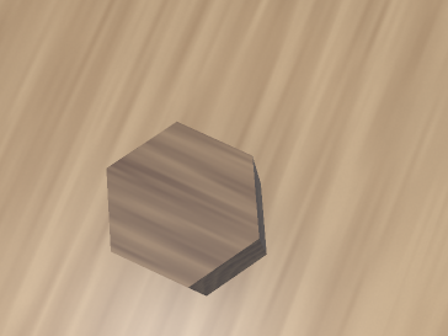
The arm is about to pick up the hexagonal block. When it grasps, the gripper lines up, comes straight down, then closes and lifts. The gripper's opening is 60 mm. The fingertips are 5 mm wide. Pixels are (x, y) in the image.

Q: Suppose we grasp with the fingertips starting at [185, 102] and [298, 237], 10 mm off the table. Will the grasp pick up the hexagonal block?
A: No
